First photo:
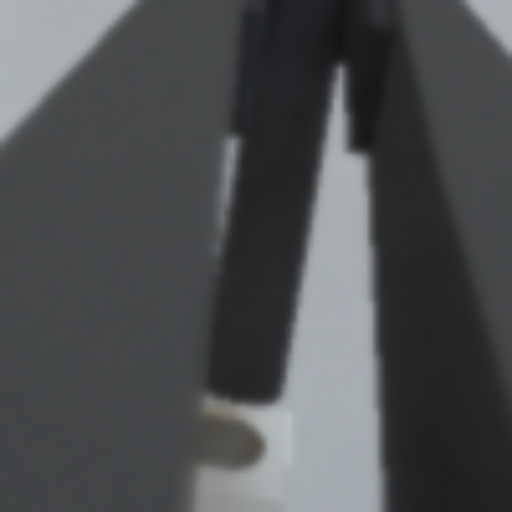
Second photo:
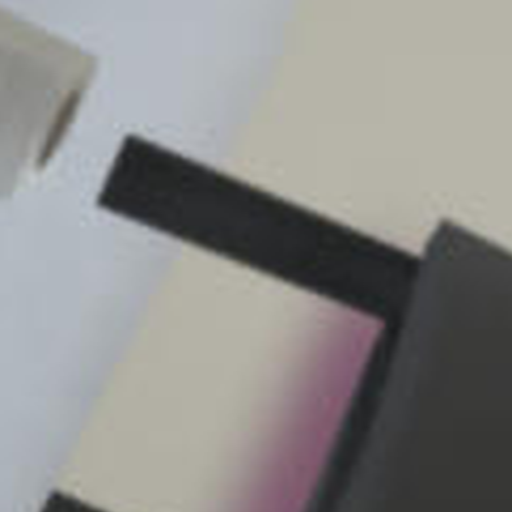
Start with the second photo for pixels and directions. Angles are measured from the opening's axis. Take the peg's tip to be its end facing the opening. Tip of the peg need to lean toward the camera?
No
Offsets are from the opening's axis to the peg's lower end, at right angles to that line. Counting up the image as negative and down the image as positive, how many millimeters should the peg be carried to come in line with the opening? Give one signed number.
-1 mm
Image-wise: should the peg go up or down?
Up
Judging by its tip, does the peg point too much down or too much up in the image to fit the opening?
down
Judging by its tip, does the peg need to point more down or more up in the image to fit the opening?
up
